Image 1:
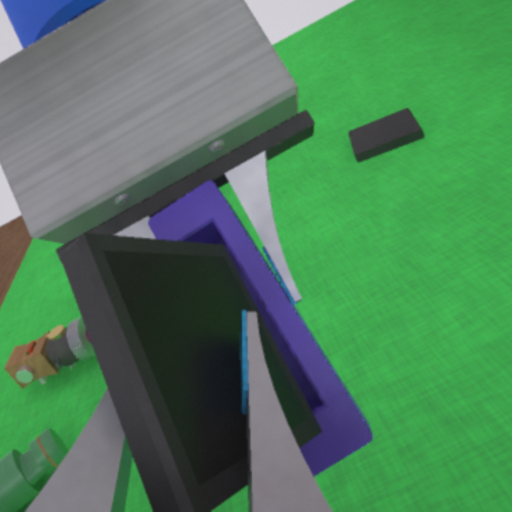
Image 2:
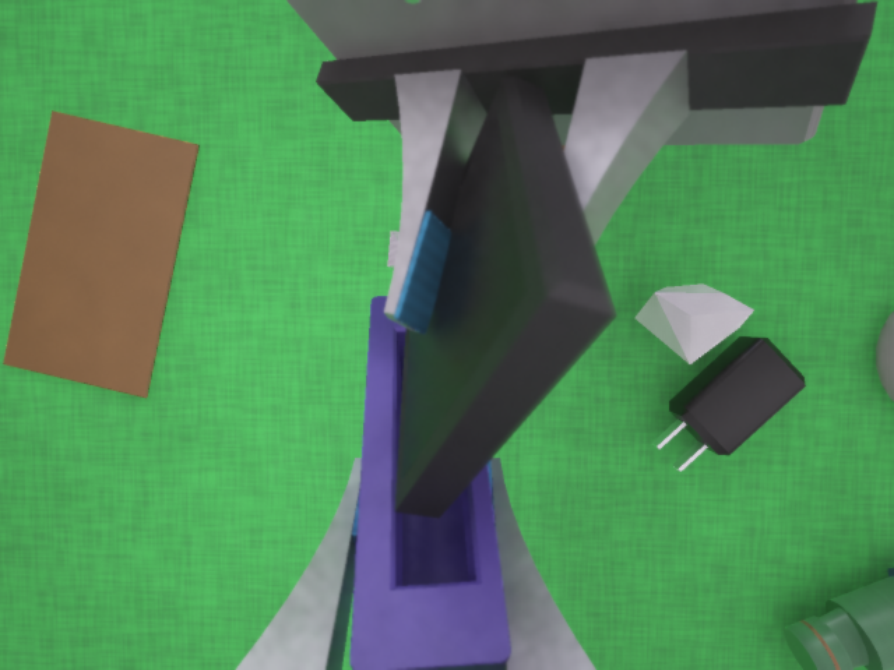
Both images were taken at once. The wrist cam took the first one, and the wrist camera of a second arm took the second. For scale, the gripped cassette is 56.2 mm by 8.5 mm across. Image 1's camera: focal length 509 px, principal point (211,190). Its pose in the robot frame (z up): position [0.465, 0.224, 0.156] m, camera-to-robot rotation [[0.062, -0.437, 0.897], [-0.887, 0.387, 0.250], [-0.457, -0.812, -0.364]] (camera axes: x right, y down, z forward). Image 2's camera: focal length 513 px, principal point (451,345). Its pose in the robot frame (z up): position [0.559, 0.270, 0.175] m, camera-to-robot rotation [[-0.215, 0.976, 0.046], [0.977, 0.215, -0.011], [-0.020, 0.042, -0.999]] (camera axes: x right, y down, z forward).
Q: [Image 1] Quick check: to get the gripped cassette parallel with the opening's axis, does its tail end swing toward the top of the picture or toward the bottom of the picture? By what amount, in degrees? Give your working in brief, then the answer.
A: Leading end at (260,337)
50 mm back along its center line: (144,363)
If it were straight, that would be at (217,323)
The difference has a component of 38.5 px toward the bottom of the picture
At about 5.31 px/mm, that's 38.5 / 5.31 = 7.3 mm
Its tail end leans asin(7.3 / 50) = 8° that way, so its leading end points toward the top of the picture
Answer: 8° up
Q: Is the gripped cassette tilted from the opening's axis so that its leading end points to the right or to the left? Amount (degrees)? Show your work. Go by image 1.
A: Leading end at (260,337)
50 mm back along its center line: (144,363)
If it were straight, that would be at (217,323)
The difference has a component of 76.9 px to the left
At about 4.85 px/mm, that's 76.9 / 4.85 = 15.9 mm
Its tail end leans asin(15.9 / 50) = 19° that way, so its leading end points to the right
Answer: 19° right
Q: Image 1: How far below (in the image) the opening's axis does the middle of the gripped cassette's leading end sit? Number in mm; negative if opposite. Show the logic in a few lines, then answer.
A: Leading end at (260,337), opening at (242,318)
Gap along the axis ≈ 3.1 mm
Pushed straight in, it lands at (261,337)
Its miss has a component of 20.1 px toward the bottom of the picture
Scale that way ≈ 3.55 px/mm
Offset = 20.1 / 3.55 = 5.7 mm
Answer: 5.7
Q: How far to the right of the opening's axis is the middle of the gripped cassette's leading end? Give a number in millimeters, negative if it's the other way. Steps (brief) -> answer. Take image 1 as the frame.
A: Leading end at (260,337), opening at (242,318)
Gap along the axis ≈ 3.1 mm
Pushed straight in, it lands at (261,337)
Its miss has a component of 18.6 px to the right
Scale that way ≈ 3.39 px/mm
Offset = 18.6 / 3.39 = 5.5 mm
Answer: 5.5
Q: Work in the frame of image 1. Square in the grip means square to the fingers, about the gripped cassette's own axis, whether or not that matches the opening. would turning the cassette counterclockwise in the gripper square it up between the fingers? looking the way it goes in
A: no
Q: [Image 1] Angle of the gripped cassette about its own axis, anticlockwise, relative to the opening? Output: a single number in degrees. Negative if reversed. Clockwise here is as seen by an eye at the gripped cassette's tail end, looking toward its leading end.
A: -3
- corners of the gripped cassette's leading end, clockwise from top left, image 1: (211,261), (225,251), (317,426), (300,435)
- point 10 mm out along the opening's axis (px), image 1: (235,314)
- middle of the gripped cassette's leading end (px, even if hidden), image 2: (418,394)
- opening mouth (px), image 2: (429,431)
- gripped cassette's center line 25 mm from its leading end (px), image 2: (461,319)
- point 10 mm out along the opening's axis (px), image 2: (428,403)
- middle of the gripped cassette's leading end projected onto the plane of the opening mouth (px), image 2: (419,402)
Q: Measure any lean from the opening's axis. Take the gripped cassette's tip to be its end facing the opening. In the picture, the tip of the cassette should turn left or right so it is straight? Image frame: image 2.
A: right
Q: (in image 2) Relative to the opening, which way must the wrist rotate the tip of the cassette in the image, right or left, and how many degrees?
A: Right, 20 degrees
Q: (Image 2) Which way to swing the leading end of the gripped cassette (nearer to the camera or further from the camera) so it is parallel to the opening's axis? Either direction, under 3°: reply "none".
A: none
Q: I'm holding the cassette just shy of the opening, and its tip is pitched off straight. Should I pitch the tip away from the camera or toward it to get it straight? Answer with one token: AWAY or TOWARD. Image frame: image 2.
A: TOWARD
